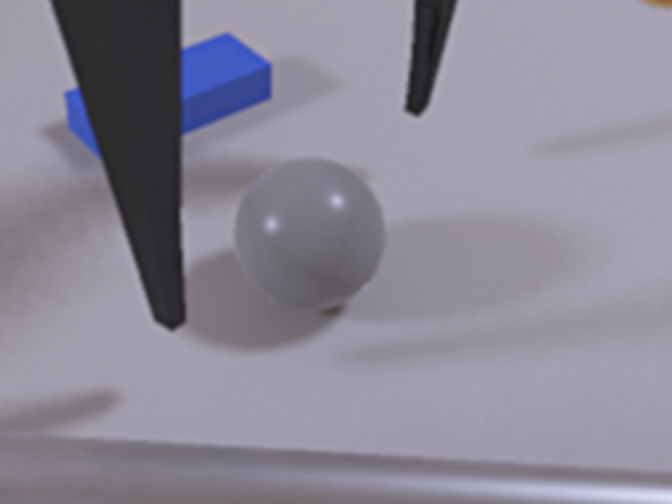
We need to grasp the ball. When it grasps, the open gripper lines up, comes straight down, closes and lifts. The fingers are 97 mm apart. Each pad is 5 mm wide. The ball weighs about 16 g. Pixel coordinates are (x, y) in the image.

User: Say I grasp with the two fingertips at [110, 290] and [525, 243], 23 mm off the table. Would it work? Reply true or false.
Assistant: false
